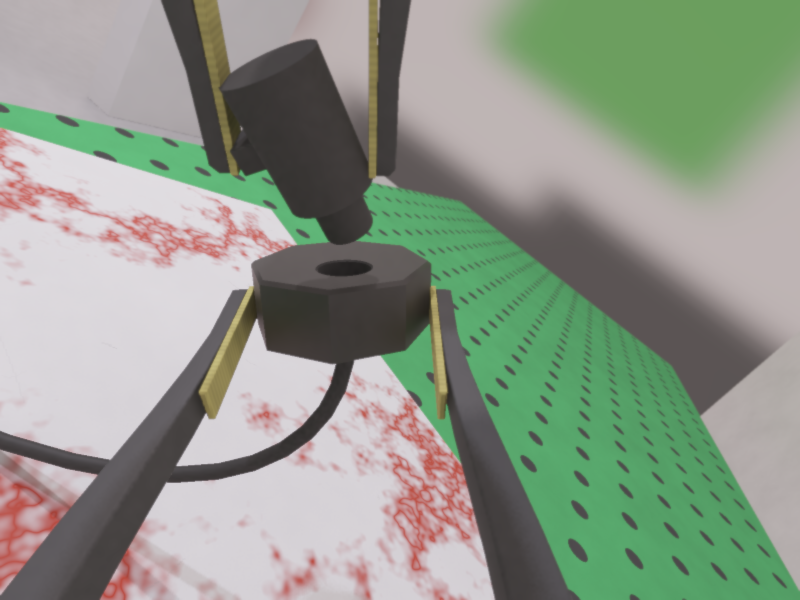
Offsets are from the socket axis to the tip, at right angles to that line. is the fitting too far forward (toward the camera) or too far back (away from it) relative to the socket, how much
too far forward, 3.9 mm
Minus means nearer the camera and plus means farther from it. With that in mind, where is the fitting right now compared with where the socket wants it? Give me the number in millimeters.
-3.9 mm
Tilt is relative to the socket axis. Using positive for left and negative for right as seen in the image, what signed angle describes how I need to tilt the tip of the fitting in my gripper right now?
21°
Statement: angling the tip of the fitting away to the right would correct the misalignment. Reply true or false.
false
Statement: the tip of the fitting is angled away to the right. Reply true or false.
true
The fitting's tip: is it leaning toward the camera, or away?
away
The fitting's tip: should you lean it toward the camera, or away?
toward
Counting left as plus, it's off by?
-1.6 mm
